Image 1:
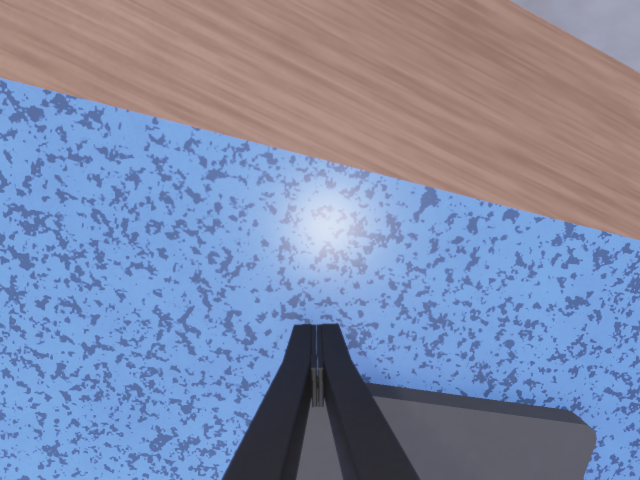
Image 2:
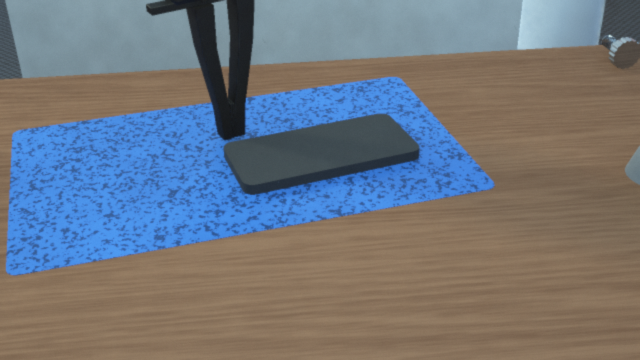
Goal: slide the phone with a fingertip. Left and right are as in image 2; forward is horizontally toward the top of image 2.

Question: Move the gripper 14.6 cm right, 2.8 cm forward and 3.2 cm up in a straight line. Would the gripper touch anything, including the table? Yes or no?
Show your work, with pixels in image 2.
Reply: Path of the gripper's tip: (231, 134) to (409, 81)
Height above the table: 0.4 cm to 3.6 cm
Nothing is in the way.
Answer: No
